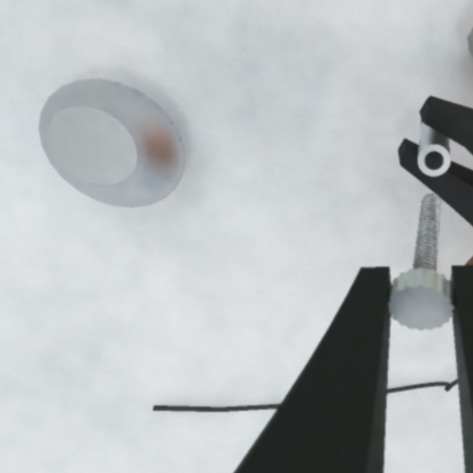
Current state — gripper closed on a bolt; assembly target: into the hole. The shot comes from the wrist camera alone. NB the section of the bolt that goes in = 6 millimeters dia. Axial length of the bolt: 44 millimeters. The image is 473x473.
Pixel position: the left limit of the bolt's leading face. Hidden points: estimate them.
(421, 200)
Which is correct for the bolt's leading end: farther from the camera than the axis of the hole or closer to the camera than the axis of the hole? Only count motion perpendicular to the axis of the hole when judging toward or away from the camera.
Farther
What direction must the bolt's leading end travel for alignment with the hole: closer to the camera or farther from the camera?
Closer
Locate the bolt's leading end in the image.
(431, 201)
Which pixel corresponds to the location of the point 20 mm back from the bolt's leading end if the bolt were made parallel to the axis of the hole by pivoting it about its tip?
(430, 241)
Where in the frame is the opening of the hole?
(434, 160)
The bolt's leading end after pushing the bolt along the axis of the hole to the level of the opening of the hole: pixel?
(432, 164)
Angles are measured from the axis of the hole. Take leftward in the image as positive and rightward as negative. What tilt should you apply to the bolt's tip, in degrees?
3°
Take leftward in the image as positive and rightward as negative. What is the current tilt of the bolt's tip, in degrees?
-3°
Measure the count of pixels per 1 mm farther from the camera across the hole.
2.8
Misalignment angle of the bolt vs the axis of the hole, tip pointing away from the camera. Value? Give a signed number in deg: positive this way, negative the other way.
-1
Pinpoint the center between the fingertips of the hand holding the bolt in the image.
(420, 279)
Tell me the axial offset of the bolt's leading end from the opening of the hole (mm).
24.3
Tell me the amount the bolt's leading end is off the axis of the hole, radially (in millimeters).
1.5
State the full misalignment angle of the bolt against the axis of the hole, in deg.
3
